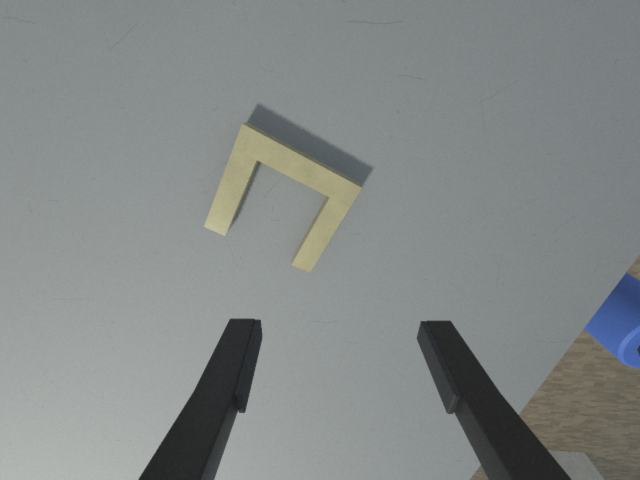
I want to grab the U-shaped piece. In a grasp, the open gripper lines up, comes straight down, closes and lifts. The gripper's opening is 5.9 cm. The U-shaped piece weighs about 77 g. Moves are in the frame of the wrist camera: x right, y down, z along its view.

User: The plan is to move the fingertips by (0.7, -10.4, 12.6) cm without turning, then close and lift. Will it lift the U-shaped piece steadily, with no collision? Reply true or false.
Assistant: false

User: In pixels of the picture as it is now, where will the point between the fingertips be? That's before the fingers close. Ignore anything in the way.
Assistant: (337, 155)

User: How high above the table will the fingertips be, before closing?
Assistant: 0.8 cm
